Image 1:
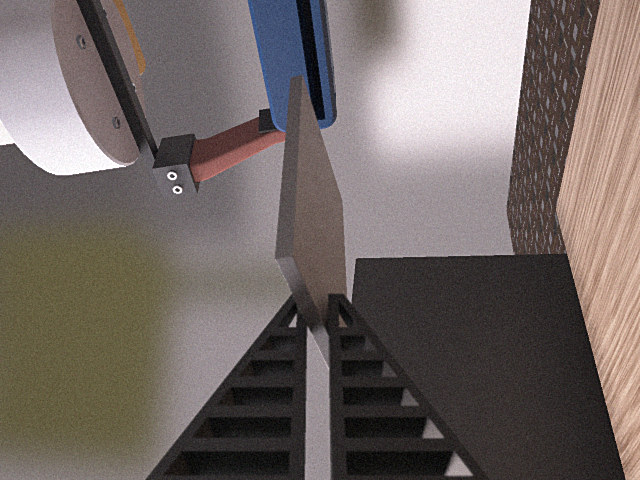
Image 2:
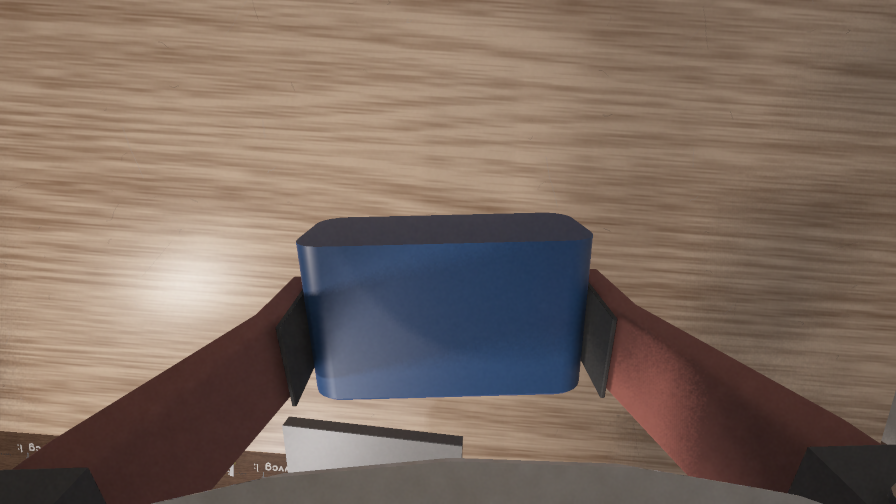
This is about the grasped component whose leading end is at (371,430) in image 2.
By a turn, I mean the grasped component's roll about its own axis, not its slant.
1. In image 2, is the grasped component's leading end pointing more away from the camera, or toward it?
toward
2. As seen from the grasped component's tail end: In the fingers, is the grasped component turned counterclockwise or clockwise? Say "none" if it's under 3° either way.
counterclockwise
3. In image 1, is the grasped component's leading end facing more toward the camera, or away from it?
away
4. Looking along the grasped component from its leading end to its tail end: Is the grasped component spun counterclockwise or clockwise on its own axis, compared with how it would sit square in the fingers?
clockwise
